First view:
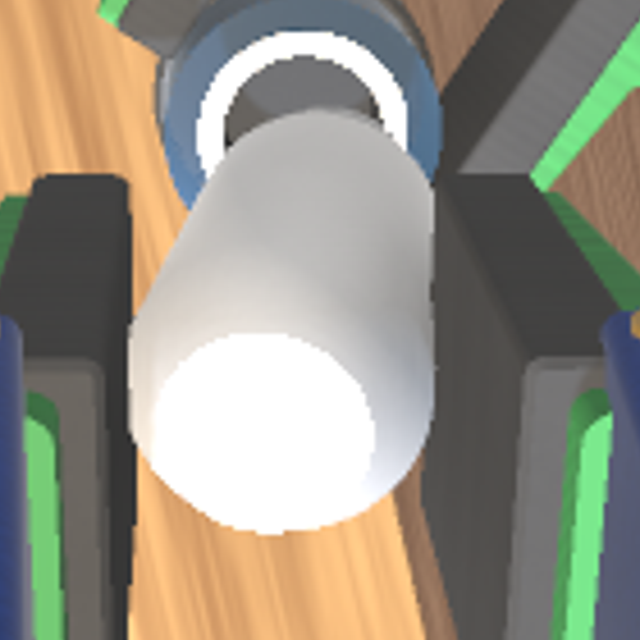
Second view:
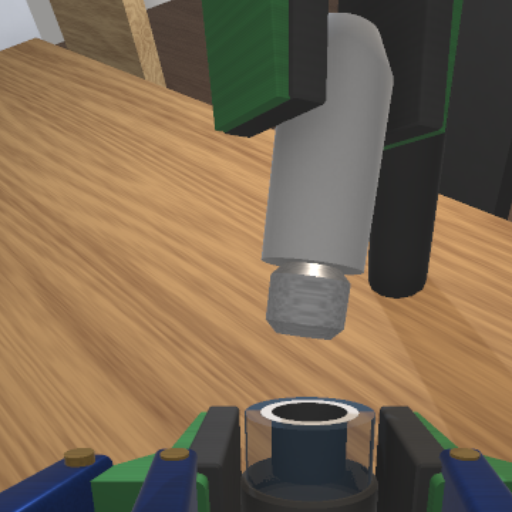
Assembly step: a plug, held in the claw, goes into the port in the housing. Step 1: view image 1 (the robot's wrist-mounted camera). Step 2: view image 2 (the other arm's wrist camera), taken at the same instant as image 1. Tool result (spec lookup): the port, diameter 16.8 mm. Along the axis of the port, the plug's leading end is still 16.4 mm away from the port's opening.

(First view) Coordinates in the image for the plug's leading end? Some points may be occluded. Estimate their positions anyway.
(329, 186)
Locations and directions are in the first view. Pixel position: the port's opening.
(303, 135)
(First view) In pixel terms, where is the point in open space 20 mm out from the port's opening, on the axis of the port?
(316, 191)
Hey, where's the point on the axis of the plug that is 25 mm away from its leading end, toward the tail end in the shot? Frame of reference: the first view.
(305, 275)
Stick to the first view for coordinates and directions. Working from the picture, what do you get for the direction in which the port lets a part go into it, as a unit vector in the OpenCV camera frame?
[-0.02, -0.36, 0.93]
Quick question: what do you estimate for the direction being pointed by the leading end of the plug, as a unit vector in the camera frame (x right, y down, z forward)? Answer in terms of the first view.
[0.13, -0.36, 0.92]
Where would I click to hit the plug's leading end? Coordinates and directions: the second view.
(303, 336)
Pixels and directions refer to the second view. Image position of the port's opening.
(309, 411)
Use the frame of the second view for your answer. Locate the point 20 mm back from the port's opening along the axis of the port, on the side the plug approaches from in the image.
(311, 318)
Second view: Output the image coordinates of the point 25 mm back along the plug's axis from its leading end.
(320, 208)
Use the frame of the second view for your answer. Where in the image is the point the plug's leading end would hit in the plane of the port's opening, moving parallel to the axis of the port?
(302, 411)
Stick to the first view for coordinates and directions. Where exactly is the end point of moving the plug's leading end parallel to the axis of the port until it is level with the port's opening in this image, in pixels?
(317, 141)
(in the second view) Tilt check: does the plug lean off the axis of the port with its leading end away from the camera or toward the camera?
toward
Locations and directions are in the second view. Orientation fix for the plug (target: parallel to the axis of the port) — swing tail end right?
no
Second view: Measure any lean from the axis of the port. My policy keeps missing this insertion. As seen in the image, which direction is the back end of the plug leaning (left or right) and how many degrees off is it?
Right, 7 degrees
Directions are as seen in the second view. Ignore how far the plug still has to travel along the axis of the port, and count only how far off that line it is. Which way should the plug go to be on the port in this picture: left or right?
right
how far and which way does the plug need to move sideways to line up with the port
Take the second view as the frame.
2 mm right
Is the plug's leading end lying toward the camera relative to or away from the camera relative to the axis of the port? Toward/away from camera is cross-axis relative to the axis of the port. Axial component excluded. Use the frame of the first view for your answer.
away
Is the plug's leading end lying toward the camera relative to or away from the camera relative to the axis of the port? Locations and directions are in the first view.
away
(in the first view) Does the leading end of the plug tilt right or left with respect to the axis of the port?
right
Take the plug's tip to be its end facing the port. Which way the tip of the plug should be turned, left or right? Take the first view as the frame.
It should be turned to the left.
